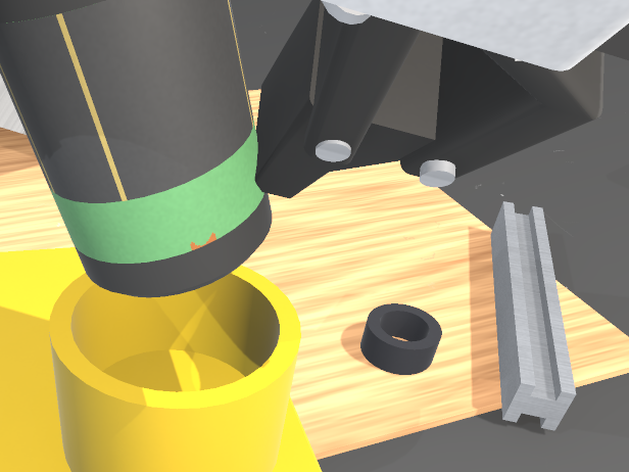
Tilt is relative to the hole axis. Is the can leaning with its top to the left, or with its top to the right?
Top to the left

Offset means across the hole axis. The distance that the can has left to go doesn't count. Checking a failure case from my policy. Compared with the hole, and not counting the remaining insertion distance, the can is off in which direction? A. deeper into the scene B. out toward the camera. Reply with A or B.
A

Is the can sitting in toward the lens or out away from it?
out

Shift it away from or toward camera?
Toward
